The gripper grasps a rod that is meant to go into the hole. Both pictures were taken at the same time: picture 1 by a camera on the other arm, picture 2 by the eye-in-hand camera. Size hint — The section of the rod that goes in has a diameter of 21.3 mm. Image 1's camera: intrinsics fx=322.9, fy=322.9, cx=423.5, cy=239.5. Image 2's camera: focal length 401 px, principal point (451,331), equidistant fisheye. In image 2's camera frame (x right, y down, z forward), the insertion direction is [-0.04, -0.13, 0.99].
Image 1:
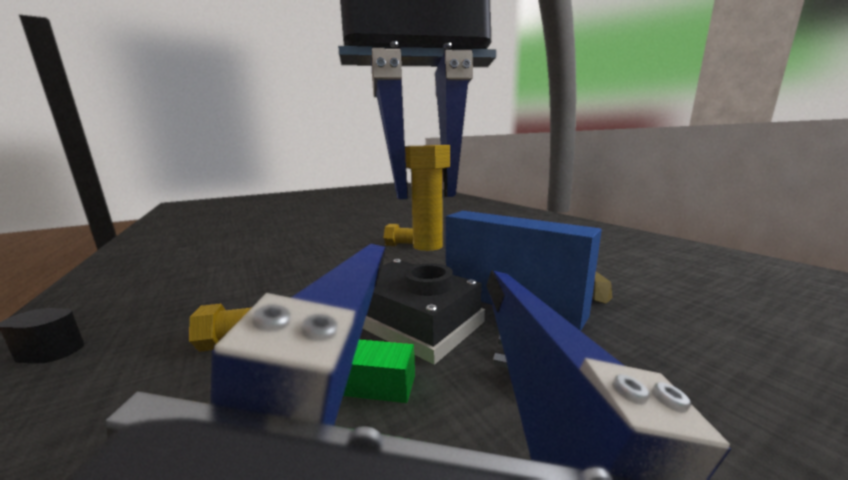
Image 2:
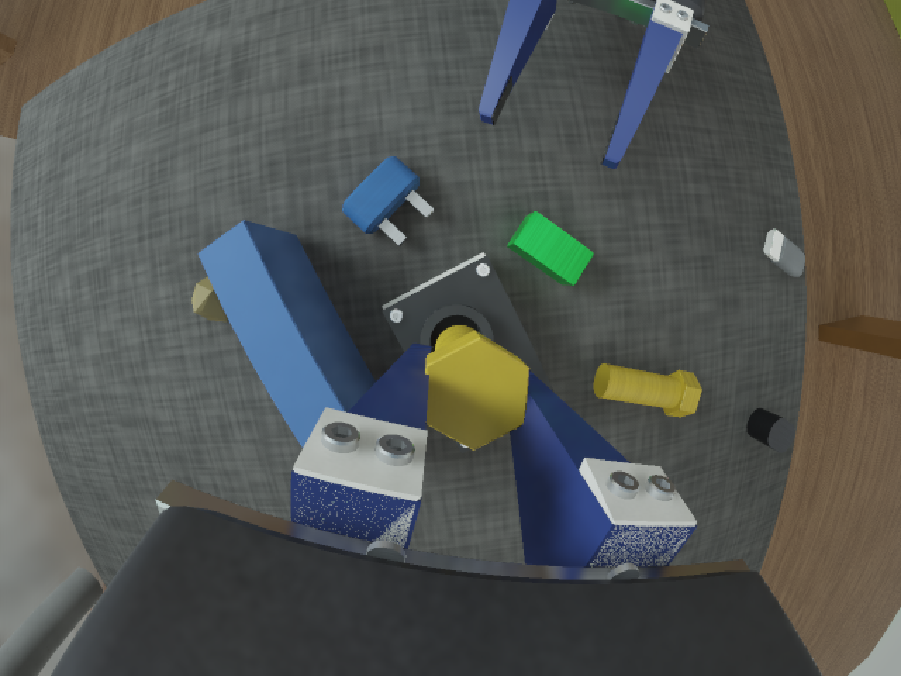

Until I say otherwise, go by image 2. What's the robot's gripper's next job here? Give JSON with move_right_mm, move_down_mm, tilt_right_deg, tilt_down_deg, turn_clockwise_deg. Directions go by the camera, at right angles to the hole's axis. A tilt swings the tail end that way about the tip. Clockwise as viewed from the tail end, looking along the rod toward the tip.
{"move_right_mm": 0.0, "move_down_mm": 0.0, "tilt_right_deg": 0, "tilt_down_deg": 0, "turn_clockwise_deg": 0}
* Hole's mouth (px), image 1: (428,271)
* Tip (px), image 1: (427,246)
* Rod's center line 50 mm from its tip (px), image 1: (426,176)
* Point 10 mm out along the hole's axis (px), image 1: (428,259)
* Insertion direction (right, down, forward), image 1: [0.02, 0.96, 0.29]
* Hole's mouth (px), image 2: (456,341)
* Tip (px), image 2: (459,349)
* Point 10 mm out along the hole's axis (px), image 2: (458,345)
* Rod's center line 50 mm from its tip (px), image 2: (470,377)
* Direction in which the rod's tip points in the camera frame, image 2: [-0.04, -0.13, 0.99]
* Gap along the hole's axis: 20.2 mm
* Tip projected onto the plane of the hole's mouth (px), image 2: (456,341)
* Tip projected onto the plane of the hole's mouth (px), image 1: (428,271)
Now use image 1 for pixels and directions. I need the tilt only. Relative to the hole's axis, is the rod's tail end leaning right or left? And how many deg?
0°
